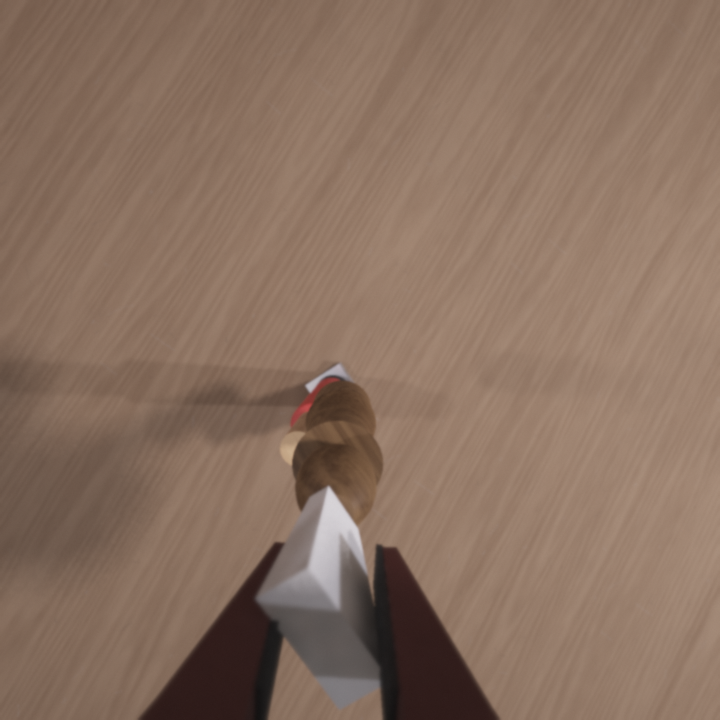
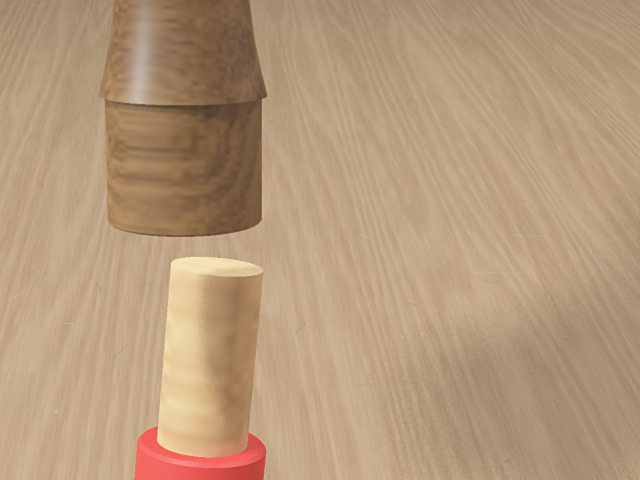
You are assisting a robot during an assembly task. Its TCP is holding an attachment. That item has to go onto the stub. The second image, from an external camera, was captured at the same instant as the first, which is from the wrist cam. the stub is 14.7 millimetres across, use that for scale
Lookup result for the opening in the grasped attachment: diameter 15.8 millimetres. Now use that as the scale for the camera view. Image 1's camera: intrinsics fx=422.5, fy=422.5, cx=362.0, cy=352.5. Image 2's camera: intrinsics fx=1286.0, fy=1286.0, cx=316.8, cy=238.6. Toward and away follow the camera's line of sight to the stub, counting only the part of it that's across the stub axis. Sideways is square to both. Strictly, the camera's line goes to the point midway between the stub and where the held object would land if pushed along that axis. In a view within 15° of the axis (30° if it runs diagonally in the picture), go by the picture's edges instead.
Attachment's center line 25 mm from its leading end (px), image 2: [182, 35]
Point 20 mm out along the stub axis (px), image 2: [228, 141]
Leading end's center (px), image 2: [185, 220]
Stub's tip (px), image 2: [217, 266]
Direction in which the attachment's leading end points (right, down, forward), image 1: [-0.03, -0.16, 0.99]
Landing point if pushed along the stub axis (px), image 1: [345, 400]

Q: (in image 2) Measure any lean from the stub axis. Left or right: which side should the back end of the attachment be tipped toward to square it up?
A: Right
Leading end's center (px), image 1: [342, 408]
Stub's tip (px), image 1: [298, 449]
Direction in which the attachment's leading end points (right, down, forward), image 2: [-0.01, 0.98, 0.22]

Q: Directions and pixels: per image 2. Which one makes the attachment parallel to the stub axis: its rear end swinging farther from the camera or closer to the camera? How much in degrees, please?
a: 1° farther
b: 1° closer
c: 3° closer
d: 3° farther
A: d
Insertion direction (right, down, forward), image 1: [0.08, -0.15, 0.99]

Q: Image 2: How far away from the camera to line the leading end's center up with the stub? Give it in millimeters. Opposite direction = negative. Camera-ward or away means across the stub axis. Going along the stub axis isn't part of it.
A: 27.2
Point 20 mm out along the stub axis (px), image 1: [285, 470]
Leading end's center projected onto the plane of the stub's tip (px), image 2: [178, 302]
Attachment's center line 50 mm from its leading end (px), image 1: [337, 468]
